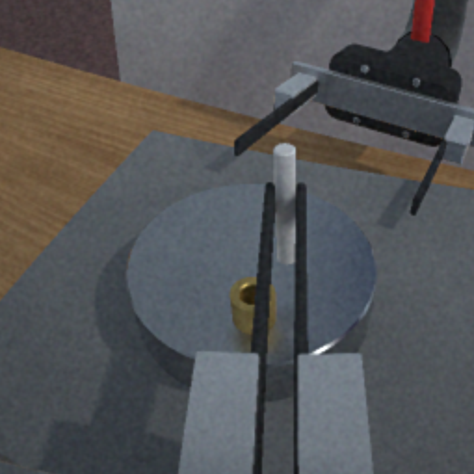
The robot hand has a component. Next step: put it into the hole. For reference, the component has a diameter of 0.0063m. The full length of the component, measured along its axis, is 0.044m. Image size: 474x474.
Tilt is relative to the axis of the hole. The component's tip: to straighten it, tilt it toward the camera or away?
Away, by 2°.
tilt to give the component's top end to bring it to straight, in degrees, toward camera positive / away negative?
+2°
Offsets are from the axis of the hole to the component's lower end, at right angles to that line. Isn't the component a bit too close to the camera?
No
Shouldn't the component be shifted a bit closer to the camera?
Yes
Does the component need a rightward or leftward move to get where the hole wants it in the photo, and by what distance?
Leftward, 11.4 mm
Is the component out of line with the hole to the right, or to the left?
right
